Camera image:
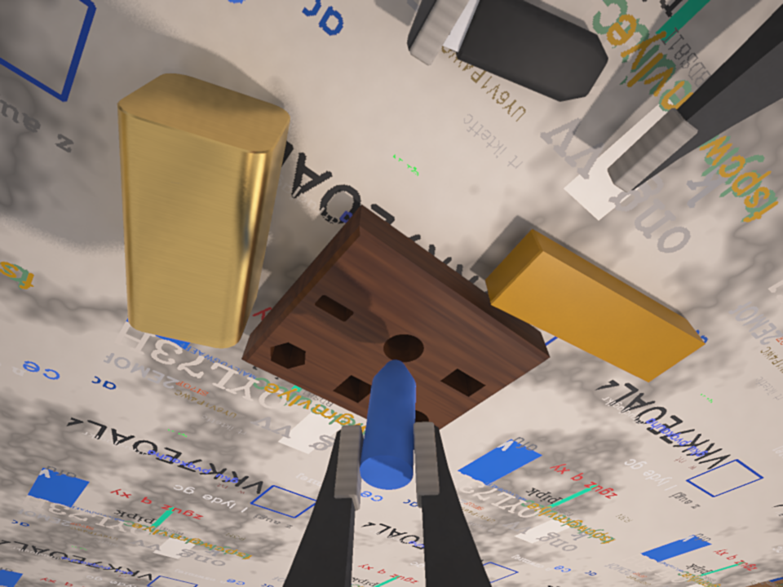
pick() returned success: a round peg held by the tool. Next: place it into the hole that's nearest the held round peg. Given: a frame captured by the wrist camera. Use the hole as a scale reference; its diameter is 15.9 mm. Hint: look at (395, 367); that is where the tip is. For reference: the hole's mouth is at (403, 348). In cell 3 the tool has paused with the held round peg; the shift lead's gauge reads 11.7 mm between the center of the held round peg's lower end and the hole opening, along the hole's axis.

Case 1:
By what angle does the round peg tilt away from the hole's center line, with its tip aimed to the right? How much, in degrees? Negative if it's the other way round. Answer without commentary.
3

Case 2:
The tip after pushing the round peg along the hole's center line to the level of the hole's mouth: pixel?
(395, 344)

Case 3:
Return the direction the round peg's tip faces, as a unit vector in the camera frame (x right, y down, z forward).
[0.06, -0.52, 0.85]

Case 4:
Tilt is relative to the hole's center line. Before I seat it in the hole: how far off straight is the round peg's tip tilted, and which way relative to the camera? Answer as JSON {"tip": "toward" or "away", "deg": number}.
{"tip": "away", "deg": 8}

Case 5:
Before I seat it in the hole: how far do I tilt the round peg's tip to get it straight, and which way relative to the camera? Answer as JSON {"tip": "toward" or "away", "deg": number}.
{"tip": "toward", "deg": 8}

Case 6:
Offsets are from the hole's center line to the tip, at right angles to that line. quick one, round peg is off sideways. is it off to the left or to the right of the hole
to the left

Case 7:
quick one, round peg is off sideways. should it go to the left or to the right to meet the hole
to the right

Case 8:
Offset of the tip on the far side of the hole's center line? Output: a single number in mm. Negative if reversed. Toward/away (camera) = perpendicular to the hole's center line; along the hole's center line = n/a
-2

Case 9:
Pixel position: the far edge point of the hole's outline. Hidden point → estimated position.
(403, 362)
